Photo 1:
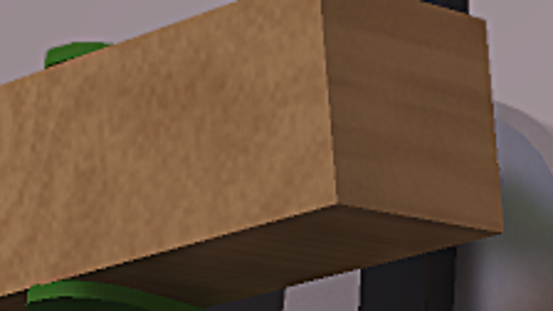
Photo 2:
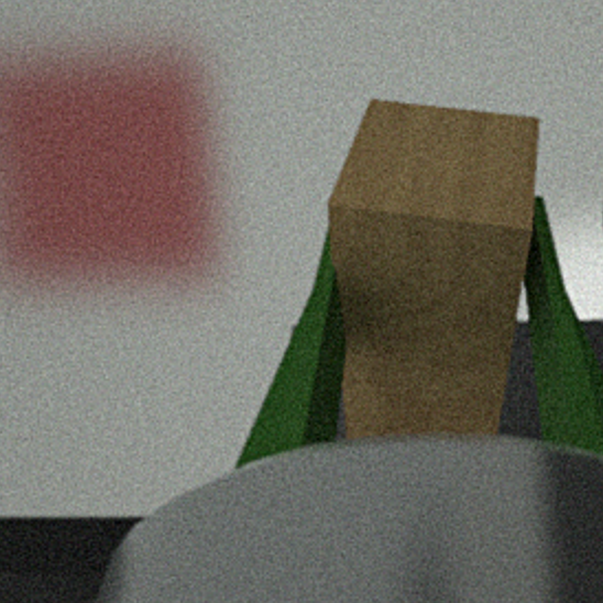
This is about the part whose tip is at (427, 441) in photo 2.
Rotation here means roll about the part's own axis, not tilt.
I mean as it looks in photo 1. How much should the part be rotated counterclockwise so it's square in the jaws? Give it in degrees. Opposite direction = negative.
-8
